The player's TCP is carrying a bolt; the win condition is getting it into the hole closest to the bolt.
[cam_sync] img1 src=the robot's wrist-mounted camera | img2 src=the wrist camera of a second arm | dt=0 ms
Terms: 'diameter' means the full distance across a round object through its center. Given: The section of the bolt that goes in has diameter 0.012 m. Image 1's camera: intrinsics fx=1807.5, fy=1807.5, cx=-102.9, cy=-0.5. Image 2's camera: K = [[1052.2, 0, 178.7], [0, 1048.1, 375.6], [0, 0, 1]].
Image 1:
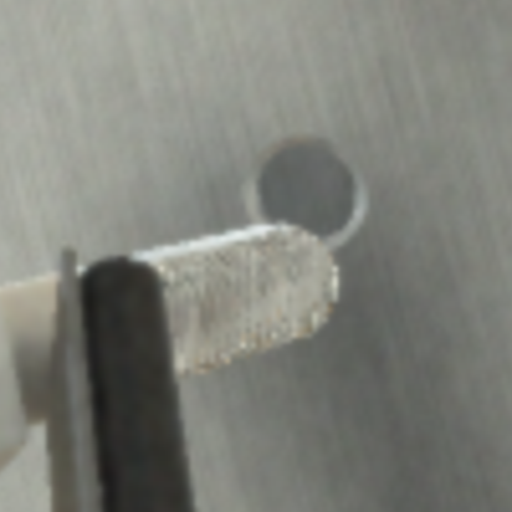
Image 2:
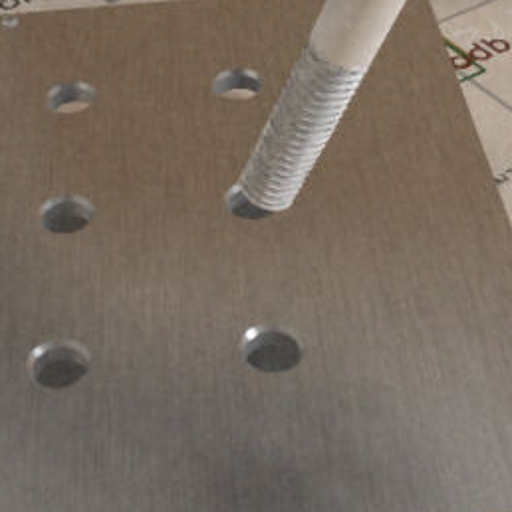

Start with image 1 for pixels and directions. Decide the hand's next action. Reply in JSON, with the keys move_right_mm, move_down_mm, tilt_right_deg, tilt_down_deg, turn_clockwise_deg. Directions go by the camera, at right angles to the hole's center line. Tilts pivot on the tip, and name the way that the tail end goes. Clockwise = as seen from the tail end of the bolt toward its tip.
{"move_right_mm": -2.0, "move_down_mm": -4.5, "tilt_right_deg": 22, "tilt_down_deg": -1, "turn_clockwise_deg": 0}
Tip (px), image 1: [286, 279]
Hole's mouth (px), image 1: [304, 195]
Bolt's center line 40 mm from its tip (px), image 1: [66, 341]
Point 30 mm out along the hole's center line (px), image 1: [279, 221]
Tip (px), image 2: [265, 190]
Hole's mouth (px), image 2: [272, 347]
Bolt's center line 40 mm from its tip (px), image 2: [352, 26]
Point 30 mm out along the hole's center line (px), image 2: [272, 251]
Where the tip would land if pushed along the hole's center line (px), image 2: [266, 332]
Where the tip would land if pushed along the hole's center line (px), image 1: [321, 231]
